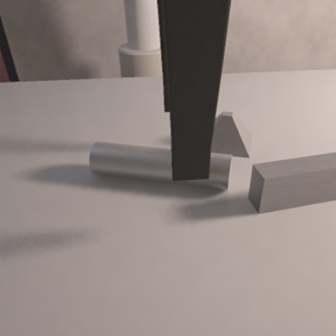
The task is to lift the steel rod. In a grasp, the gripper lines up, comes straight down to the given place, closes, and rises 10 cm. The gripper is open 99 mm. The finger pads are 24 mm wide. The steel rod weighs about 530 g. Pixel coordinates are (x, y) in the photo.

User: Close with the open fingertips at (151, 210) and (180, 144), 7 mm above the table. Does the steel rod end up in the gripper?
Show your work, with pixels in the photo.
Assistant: Way in: clear.
The fingers overlap it by 21 mm from their tips.
Width at the pads: 27 mm
Once gripped, the pads press on it head-on.
Weight: about 530 g
Center of mass: (161, 165), 6 mm horizontally from the middle of where it's gripped
The pads can hold that.
Answer: Yes
